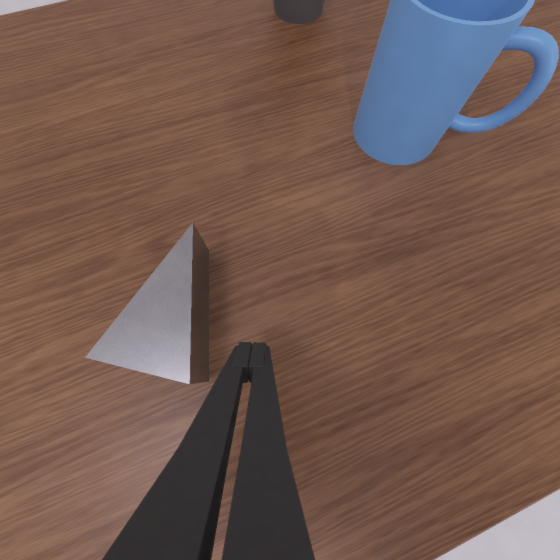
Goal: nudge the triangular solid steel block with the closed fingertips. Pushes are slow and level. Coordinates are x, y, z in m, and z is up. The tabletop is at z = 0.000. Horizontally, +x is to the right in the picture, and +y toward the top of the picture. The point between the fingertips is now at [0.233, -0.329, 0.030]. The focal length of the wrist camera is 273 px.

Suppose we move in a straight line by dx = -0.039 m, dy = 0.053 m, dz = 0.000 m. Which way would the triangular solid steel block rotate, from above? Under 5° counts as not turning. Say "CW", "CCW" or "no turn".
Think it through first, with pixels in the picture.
The push goes from [252, 349] to [189, 257].
In the picture, it goes mostly up.
The center of mass is at [171, 321]. Projected to the push's height, it's at [163, 318].
The push's line passes right of the center of mass.
Pushing up, right of the center of mass, turns it counterclockwise.
Answer: CCW

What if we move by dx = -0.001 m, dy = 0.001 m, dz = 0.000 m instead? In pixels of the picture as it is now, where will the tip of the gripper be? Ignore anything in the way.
[251, 347]
